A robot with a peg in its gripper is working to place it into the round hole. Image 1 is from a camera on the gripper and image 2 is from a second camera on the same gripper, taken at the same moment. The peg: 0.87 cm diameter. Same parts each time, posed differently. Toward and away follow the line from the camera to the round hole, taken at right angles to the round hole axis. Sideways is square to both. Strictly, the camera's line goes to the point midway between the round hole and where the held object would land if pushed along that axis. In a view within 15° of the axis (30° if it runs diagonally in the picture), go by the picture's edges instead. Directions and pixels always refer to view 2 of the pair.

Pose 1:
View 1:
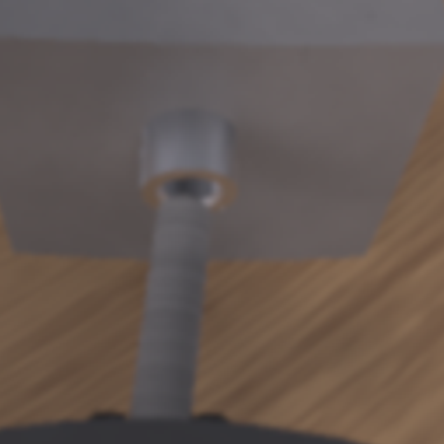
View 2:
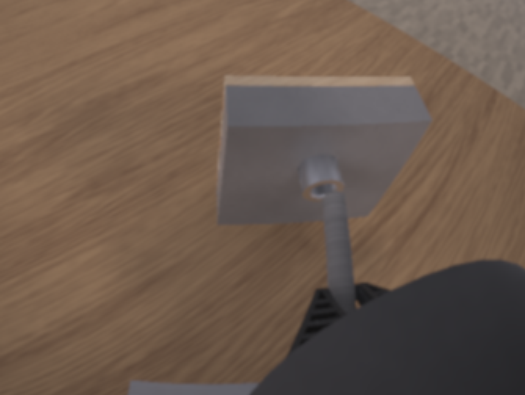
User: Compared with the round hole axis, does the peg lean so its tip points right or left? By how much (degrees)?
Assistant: Right, 6 degrees
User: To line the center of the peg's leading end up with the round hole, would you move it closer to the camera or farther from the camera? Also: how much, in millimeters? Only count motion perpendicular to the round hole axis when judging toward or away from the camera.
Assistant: Farther, 12 mm
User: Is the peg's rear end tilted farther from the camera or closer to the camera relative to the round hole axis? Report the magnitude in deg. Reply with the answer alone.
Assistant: Closer, 2 degrees
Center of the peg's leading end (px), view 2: (333, 194)

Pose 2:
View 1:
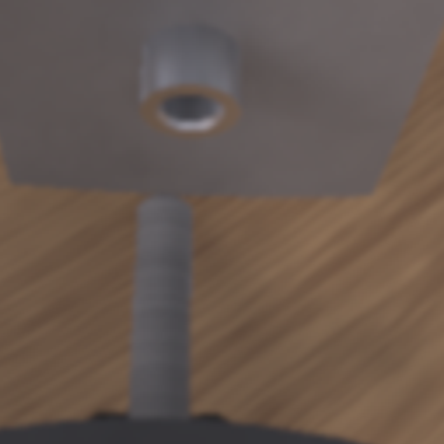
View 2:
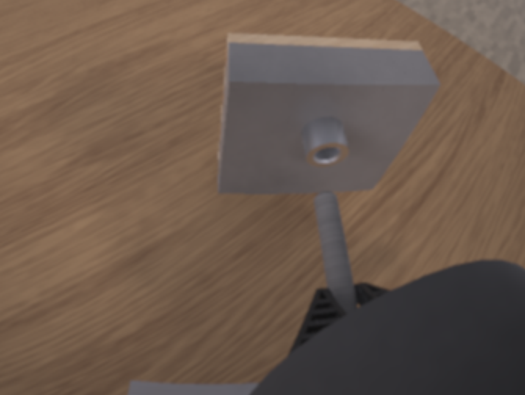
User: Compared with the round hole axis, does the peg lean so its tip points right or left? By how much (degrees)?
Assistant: Left, 1 degree
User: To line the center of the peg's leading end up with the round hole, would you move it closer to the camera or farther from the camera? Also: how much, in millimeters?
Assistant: 0 mm
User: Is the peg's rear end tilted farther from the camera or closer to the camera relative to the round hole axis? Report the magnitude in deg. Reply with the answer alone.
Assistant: Closer, 2 degrees
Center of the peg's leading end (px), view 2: (324, 195)

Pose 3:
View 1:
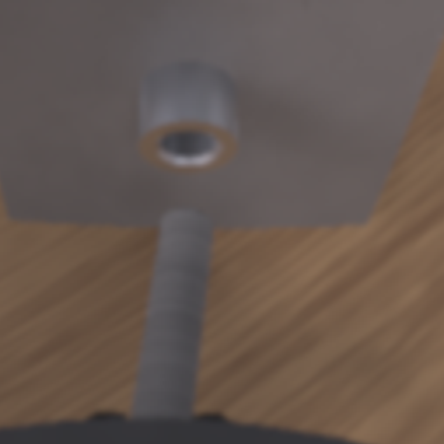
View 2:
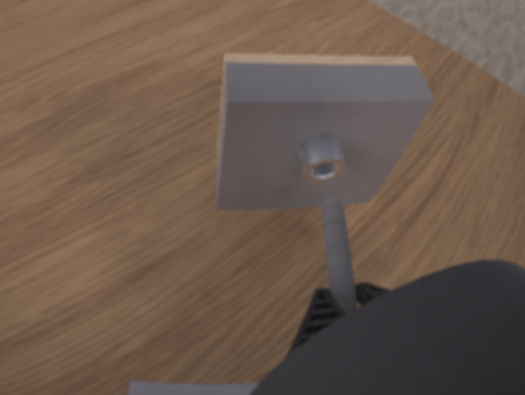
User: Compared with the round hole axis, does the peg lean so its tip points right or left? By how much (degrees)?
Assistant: Right, 4 degrees
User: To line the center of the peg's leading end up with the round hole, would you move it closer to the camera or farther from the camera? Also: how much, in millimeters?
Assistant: 0 mm
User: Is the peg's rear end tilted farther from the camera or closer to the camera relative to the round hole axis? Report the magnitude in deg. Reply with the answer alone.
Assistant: Closer, 9 degrees
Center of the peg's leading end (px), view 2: (331, 200)

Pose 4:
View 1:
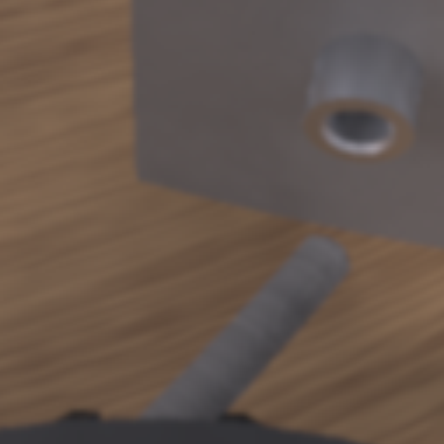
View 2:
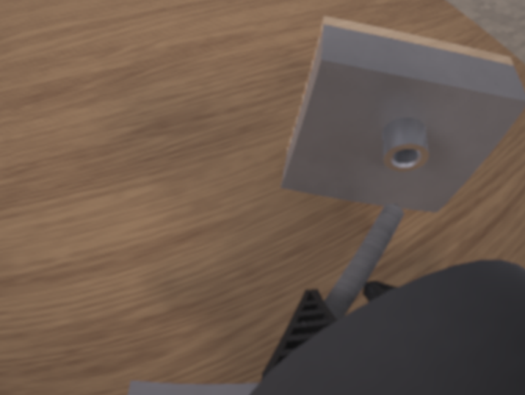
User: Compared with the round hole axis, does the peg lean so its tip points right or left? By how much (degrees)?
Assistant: Right, 24 degrees
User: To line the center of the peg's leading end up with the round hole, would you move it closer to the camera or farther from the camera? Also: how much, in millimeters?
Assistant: Closer, 13 mm
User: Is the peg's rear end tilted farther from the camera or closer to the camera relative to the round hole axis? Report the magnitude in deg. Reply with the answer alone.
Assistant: Closer, 10 degrees
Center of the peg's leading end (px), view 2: (394, 208)

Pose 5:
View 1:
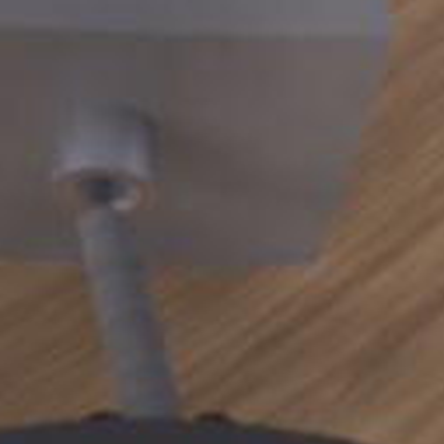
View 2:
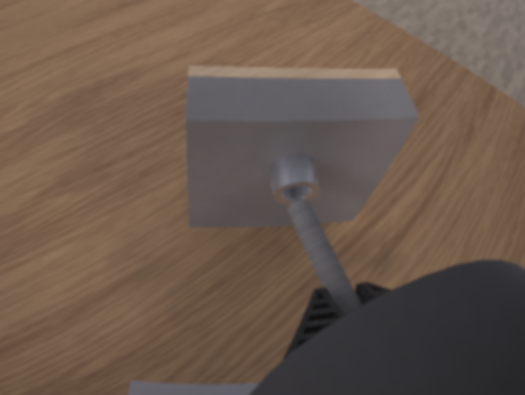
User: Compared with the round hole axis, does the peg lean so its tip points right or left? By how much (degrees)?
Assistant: Left, 15 degrees
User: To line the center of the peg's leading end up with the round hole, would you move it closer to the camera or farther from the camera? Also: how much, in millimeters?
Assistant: Closer, 2 mm
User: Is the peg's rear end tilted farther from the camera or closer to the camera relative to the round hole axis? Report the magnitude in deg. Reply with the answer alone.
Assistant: Closer, 1 degree
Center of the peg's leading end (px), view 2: (296, 203)
